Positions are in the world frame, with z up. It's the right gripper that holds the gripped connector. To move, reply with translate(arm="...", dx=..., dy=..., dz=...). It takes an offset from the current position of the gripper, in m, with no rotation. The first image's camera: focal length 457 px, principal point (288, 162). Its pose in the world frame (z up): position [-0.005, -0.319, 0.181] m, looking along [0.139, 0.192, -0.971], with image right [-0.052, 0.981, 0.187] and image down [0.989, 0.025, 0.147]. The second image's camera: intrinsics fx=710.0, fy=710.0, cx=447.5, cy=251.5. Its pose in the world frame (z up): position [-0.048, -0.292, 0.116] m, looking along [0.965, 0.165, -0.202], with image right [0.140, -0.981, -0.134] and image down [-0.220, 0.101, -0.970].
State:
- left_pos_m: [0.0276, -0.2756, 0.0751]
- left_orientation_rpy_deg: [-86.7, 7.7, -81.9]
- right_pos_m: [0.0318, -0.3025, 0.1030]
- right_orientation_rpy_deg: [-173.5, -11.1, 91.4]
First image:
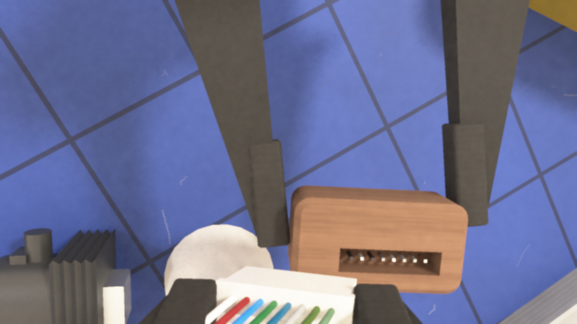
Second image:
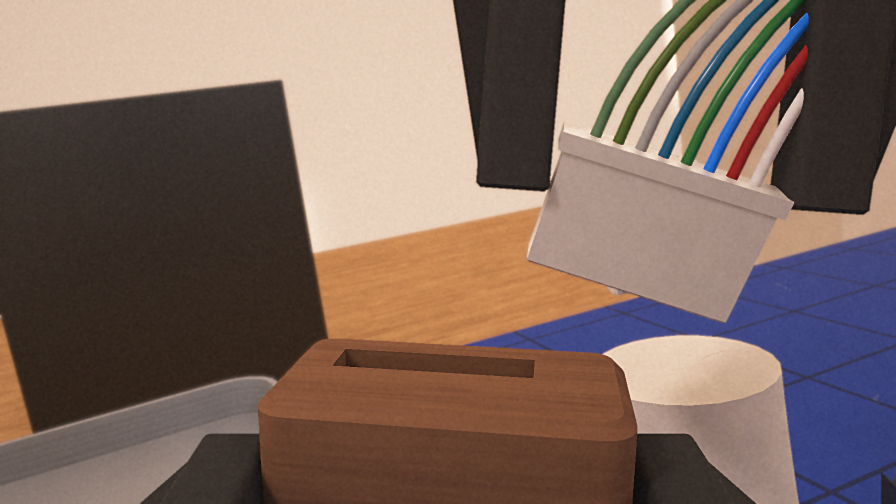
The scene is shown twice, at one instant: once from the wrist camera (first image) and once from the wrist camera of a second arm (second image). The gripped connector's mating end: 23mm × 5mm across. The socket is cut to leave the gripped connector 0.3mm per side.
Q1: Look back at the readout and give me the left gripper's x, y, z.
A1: [0.0276, -0.2756, 0.0751]
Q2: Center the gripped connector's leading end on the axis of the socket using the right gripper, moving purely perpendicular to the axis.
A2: translate(arm="right", dx=-0.0016, dy=0.0214, dz=0.0030)
